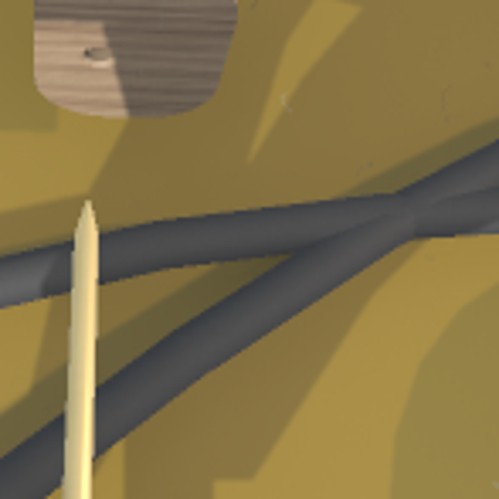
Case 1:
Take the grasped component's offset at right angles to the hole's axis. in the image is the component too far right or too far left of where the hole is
too far left
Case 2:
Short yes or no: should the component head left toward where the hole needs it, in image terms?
No
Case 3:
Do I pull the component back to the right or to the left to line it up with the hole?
right
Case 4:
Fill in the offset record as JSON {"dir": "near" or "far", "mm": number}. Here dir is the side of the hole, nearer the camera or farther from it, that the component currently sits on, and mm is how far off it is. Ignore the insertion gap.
{"dir": "far", "mm": 7}
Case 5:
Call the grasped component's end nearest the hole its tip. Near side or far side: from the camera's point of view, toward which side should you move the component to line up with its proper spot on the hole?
Near side
